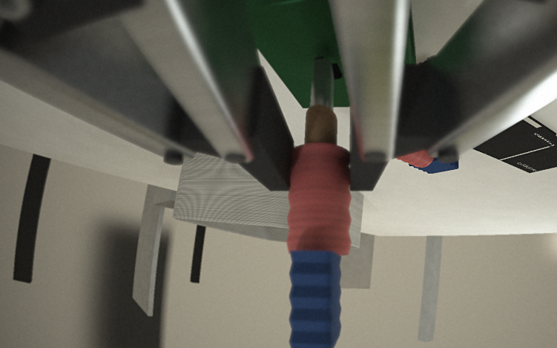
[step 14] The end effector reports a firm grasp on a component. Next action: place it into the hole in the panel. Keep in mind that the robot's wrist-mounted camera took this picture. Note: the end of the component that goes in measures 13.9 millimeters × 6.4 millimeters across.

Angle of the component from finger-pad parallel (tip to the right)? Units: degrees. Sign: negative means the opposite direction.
0
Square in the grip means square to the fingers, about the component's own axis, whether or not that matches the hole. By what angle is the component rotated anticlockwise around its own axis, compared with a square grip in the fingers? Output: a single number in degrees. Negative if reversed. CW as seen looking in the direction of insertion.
3
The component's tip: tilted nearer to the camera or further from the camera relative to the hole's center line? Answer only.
Further
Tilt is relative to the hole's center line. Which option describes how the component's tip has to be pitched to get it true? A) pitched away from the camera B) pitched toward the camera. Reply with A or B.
B
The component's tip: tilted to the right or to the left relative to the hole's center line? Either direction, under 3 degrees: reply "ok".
Left
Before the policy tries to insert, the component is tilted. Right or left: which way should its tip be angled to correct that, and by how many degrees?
Right, 5 degrees
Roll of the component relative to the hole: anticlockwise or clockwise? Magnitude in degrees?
9 degrees clockwise
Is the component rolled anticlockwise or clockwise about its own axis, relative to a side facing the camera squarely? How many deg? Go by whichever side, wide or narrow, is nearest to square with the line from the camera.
8 degrees anticlockwise
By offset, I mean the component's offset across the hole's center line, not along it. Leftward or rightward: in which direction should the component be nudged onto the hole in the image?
Rightward
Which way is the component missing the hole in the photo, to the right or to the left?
It's missing it to the left.
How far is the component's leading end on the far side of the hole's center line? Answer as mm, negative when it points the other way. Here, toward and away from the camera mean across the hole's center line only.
-4.1
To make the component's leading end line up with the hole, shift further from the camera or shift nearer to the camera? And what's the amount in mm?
4.1 mm further
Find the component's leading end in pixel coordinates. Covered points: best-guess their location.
(323, 69)
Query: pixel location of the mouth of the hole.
(328, 68)
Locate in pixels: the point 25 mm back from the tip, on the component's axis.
(321, 132)
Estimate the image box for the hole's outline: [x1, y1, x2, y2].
[314, 56, 342, 79]
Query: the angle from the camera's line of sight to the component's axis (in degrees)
55
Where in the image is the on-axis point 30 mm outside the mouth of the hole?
(318, 142)
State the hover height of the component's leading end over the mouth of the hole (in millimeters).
3.3
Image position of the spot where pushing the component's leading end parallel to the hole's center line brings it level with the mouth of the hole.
(324, 61)
